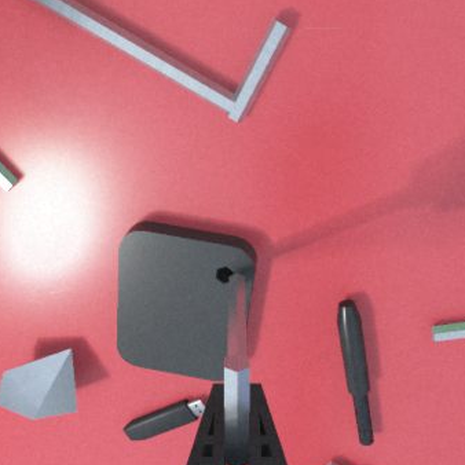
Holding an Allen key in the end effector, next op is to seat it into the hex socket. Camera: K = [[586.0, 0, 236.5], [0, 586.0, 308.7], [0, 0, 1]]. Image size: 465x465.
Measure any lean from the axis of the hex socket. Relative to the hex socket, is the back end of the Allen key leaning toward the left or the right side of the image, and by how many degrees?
Toward the right side, 9 degrees

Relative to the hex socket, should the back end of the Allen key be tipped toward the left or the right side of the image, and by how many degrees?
Toward the left side, 9 degrees

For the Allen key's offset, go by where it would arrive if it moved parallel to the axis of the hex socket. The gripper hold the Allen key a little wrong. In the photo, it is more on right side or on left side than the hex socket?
Right side
